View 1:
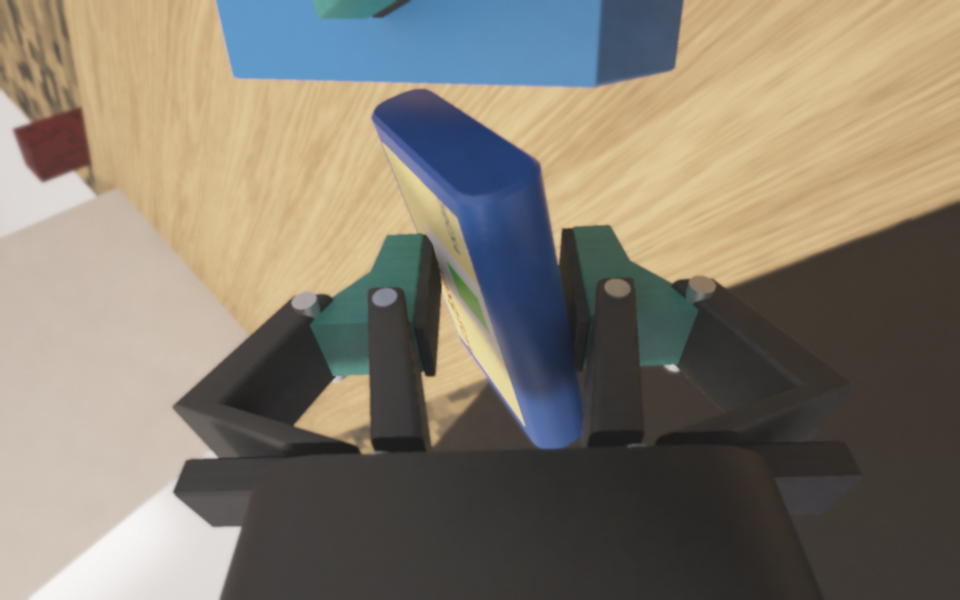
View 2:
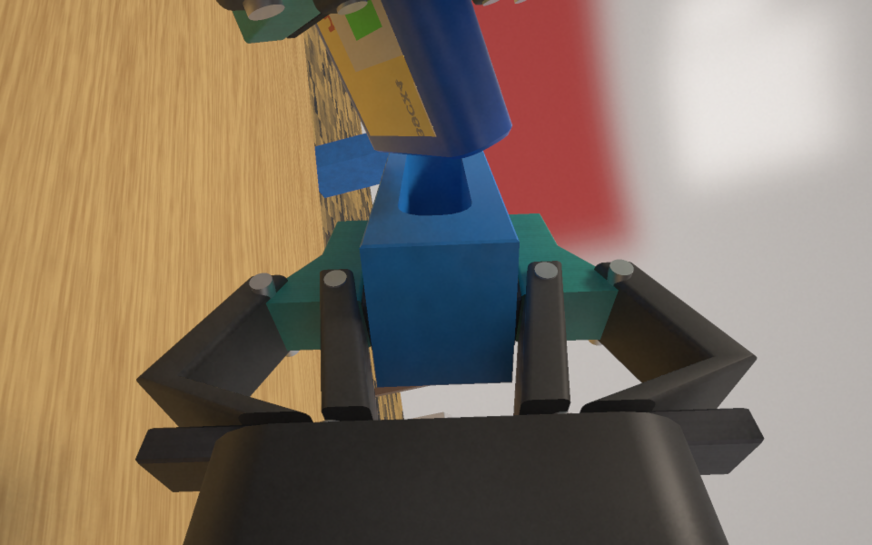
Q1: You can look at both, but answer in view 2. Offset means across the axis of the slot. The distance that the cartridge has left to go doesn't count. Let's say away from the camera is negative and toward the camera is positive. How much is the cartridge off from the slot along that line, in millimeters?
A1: +4.1 mm

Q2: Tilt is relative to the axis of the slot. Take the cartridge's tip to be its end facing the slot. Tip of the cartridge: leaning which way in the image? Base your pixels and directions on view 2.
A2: Right
